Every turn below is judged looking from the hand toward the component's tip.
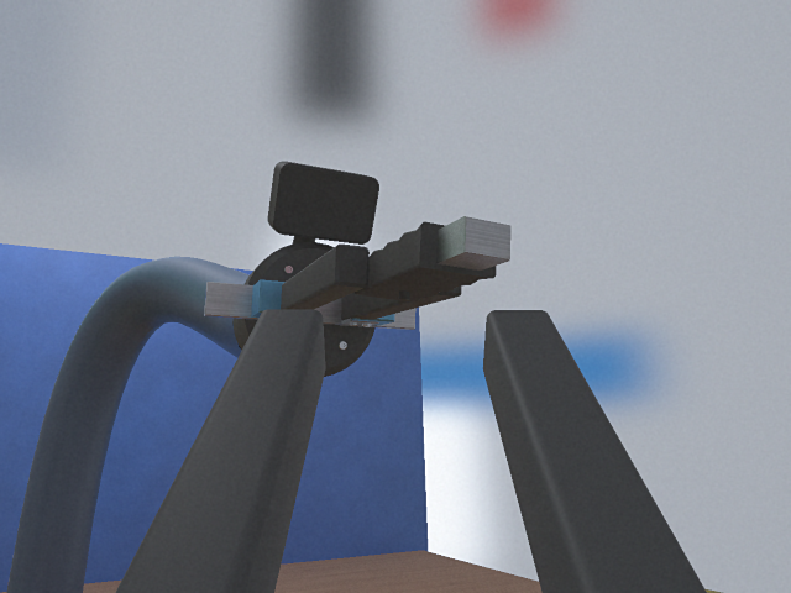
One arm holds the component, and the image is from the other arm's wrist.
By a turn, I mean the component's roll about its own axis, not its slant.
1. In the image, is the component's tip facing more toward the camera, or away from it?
Toward
